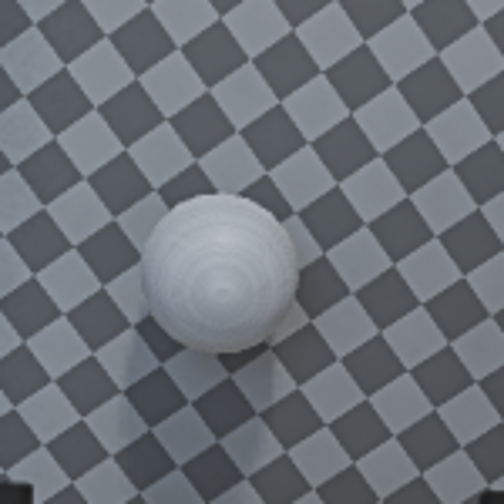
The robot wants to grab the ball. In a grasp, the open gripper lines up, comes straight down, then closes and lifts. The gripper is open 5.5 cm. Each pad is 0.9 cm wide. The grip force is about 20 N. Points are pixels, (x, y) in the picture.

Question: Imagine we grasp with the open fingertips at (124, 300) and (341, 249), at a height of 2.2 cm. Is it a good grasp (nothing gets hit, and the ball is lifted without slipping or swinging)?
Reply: Yes.
